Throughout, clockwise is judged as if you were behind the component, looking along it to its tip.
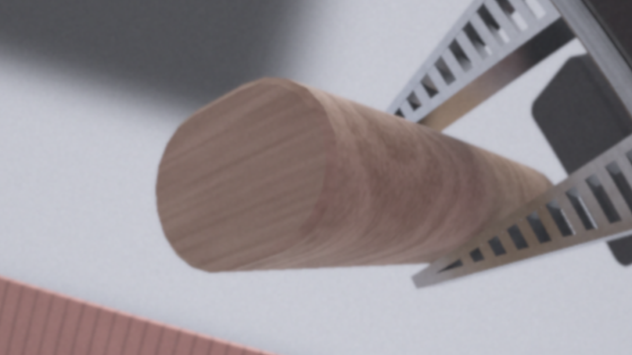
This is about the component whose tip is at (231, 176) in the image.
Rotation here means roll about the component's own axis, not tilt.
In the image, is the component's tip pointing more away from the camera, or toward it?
Toward

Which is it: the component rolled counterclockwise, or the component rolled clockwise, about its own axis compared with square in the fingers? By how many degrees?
Counterclockwise, 15°
